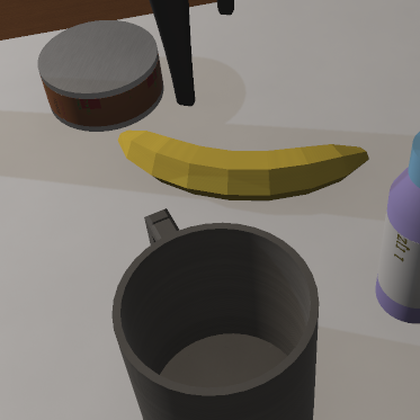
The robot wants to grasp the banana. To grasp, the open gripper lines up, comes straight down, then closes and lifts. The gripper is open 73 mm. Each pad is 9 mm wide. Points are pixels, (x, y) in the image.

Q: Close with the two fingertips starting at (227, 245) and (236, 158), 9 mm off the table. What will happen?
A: It's held firmly, and lifts cleanly.
